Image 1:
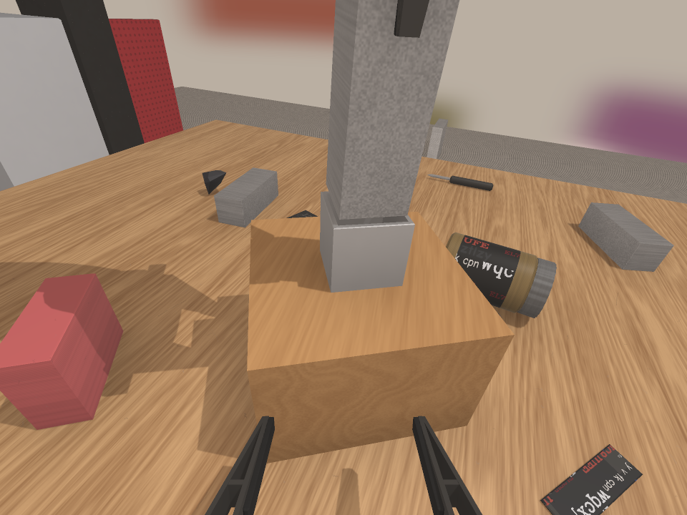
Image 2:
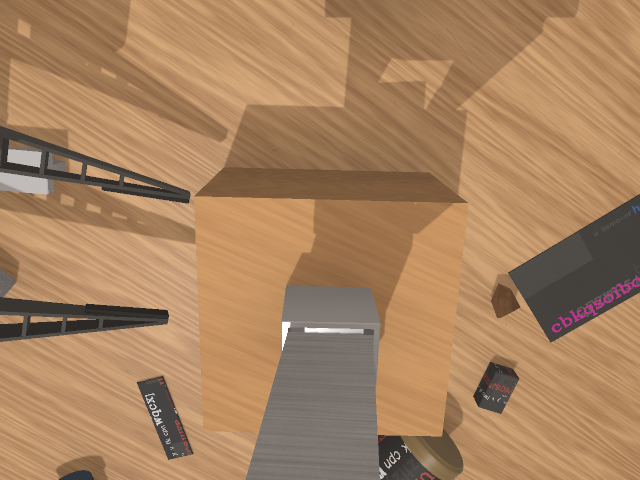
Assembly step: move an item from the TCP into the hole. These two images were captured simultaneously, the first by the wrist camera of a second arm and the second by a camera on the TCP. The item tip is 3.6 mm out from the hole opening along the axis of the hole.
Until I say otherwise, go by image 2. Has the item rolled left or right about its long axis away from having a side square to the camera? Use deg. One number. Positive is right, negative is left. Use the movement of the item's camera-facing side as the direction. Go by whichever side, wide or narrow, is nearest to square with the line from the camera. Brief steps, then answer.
Across its tip, its midline runs from [288, 368] to [371, 372]
Square to the camera, that would run from [288, 365] to [371, 375]
So it's rolled about 5° left
Final answer: -5
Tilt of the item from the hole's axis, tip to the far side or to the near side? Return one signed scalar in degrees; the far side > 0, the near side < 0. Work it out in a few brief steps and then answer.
If it were straight, the item would be seen about 30° from end-on
It's seen about 31° from end-on
Its rear end leans 31 - 30 = 1° to the far side, so its tip points to the near side
Final answer: -1
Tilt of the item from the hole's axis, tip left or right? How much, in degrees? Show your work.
Tip at [329, 370]
50 mm back along its center line: [319, 464]
If it were straight, that would be at [334, 463]
The difference has a component of 15.1 px left
At about 3.57 px/mm, that's 15.1 / 3.57 = 4.2 mm
Its rear end leans asin(4.2 / 50) = 5° that way, so its tip points right
Final answer: Right, 5°
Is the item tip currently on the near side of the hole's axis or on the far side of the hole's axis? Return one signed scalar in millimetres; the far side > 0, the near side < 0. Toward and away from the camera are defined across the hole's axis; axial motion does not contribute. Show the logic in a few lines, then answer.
Image 2: tip at [329, 370], hole at [329, 366]
Image 1: tip at [364, 199], hole at [364, 206]
Let g be the gap along the axis, d the offset away from image 2's camera, and s the offset to the right in image 2
s ≈ 0.0 mm
In image 2 it looks 1.4 mm out along the axis: 0.5 g + 0.87 d = 1.4
In image 1 it looks 3.2 mm out along the axis: 0.89 g + 0.17 d + 0.42 s = 3.2
Solving: g = 3.7 mm, d = -0.5 mm
Final answer: -0.5
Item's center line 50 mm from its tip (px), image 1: [381, 81]
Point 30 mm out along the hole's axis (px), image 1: [371, 142]
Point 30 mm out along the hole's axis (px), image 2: [332, 414]
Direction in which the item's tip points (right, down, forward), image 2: [0.08, -0.30, 0.95]
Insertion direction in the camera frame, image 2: [0.00, -0.29, 0.96]
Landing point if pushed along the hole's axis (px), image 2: [329, 365]
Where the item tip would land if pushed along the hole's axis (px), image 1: [363, 206]
